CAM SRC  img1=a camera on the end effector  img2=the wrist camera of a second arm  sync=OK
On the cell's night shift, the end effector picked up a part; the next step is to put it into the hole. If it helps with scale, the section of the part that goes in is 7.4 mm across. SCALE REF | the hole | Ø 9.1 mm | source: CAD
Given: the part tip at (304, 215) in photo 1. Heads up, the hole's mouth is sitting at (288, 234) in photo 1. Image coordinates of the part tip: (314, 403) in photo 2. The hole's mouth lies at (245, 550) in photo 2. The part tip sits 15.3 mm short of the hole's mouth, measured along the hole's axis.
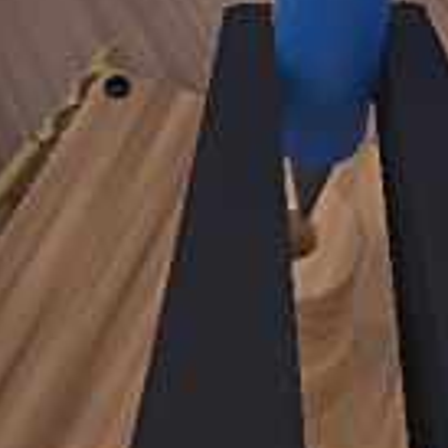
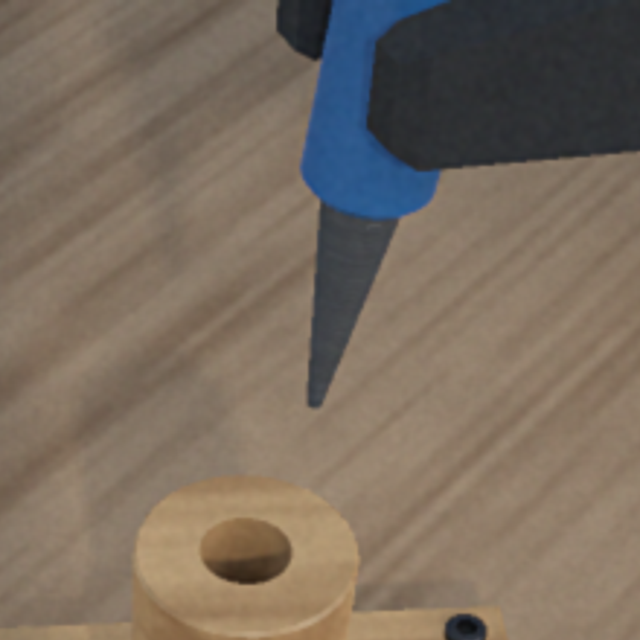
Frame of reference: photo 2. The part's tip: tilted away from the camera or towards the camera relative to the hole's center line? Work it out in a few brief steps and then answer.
If it were straight, the part would be seen about 49° from end-on
It's seen about 53° from end-on
Its tail end leans 53 - 49 = 4° away from the camera, so its tip points towards the camera
=> Towards

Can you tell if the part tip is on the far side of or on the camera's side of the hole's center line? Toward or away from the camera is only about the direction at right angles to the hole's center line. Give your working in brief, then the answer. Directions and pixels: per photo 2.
Photo 2: tip at (314, 403), hole at (245, 550)
Photo 1: tip at (304, 215), hole at (288, 234)
Let g be the gap along the axis, d the offset away from photo 2's camera, and s the offset to the right in photo 2
s ≈ 5.1 mm
In photo 2 it looks 13.7 mm out along the axis: 0.71 g + 0.71 d - 0.01 s = 13.7
In photo 1 it looks 1.8 mm across the axis (right is positive): 0.92 d - 0.4 s = 1.8
Solving: g = 15.2 mm, d = 4.2 mm
=> Far side

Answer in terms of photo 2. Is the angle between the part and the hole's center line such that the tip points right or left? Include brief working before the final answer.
Tip at (314, 403)
20 mm back along its center line: (359, 210)
If it were straight, that would be at (335, 215)
The difference has a component of 24.3 px right
At about 12.09 px/mm, that's 24.3 / 12.09 = 2.0 mm
Its tail end leans asin(2.0 / 20) = 6° that way, so its tip points left
=> Left

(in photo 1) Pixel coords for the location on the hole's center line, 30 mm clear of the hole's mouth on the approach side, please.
(301, 108)

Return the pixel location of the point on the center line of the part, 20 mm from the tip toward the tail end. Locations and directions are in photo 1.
(315, 139)

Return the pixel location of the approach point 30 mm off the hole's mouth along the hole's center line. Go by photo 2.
(266, 295)

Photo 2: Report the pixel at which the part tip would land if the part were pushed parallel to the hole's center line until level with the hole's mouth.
(300, 524)

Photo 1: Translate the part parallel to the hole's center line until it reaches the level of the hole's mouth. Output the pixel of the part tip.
(297, 272)
